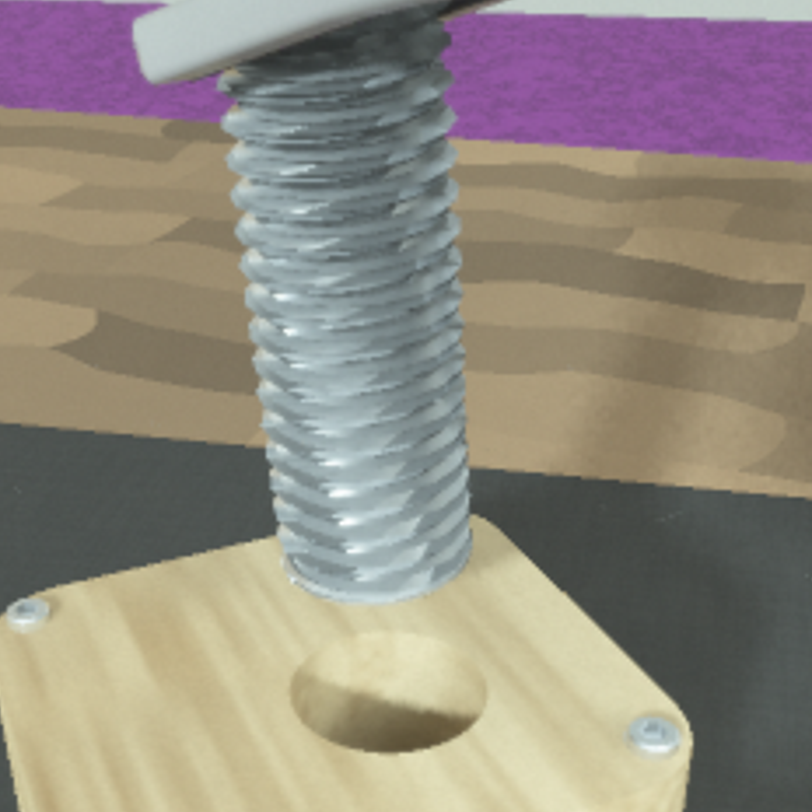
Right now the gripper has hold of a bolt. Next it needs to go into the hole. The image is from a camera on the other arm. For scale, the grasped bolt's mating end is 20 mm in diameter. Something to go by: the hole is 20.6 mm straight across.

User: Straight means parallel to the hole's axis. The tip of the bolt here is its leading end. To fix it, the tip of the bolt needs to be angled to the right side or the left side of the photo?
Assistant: It needs to be angled to the left side.
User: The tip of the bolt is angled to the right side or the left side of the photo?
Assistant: It is angled to the right side.
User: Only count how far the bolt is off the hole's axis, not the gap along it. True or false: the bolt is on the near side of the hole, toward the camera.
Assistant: False
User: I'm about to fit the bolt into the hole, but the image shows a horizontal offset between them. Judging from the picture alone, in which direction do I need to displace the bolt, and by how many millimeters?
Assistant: Right, 1.0 mm.
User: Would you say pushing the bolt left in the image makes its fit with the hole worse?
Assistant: Yes
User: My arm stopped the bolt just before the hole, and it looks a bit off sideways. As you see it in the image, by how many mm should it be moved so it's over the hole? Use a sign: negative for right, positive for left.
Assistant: -1.0 mm
